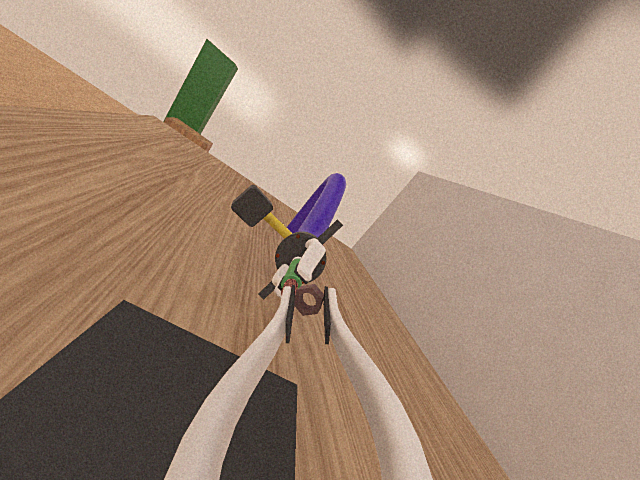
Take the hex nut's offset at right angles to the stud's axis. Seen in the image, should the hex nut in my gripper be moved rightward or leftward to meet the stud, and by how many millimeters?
Leftward, 14.4 mm
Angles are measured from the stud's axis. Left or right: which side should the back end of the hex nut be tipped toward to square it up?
Right
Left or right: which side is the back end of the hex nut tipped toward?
Left
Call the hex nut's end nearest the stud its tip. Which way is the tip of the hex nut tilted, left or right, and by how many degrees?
Right, 15 degrees
